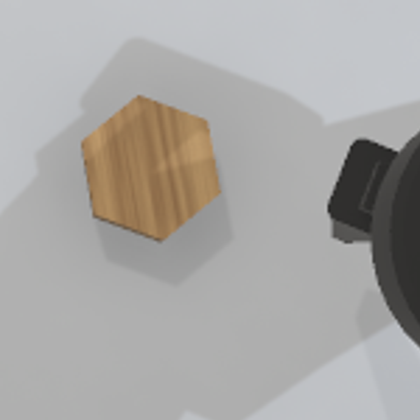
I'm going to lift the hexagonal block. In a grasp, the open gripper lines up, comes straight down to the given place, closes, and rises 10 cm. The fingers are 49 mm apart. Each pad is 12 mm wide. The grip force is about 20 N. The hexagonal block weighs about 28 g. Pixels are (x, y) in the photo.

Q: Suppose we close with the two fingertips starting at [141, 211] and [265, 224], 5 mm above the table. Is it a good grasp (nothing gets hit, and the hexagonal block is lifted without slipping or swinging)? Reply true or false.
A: false
